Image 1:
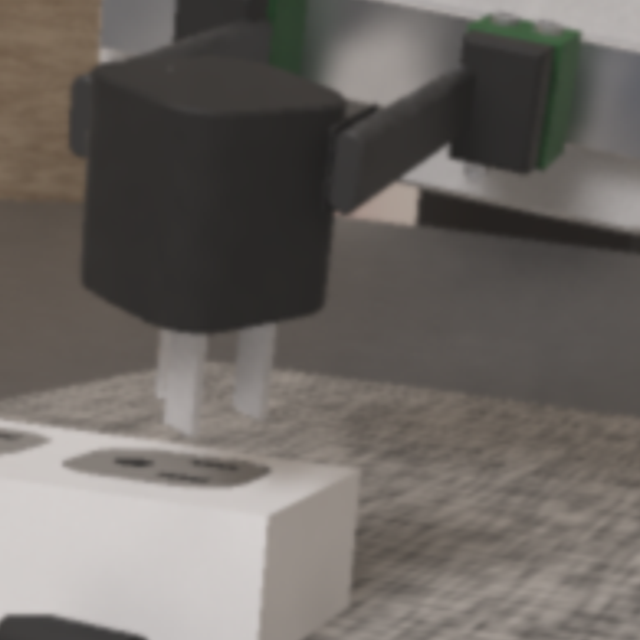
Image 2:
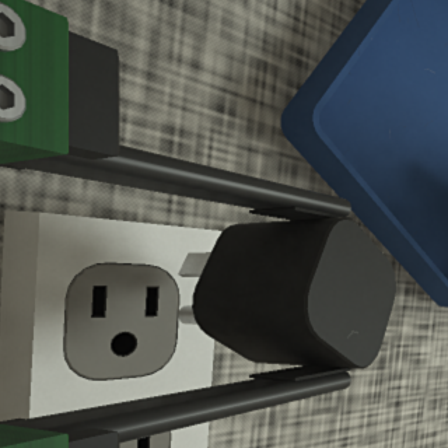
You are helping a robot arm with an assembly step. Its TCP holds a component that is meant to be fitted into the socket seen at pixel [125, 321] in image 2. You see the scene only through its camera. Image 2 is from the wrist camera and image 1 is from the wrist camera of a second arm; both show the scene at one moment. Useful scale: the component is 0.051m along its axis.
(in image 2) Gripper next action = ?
Tilt the component's rear end 8° down in the image and 11° toward the camera, pivoting on its tip. Turn it 29° counterclockwise, as seen from its rear end. Shift the component 10.6 mm down in the image and 9.1 mm toward the camera. Then slide it straight in.
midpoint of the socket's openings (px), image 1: (168, 467)
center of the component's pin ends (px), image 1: (194, 410)
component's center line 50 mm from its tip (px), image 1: (221, 86)
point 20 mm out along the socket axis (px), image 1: (177, 343)
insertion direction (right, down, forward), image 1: [-0.10, 0.98, 0.15]
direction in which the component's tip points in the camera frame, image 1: [-0.16, 0.91, 0.38]
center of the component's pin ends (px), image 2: (194, 294)
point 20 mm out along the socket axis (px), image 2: (163, 332)
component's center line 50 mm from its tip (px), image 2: (354, 294)
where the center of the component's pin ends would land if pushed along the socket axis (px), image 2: (171, 290)
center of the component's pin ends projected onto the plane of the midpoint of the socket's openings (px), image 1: (189, 485)
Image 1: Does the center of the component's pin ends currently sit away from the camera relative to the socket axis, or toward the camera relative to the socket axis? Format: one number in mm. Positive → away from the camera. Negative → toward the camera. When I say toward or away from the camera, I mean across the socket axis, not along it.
-13.6
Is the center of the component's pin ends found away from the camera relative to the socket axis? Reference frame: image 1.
no
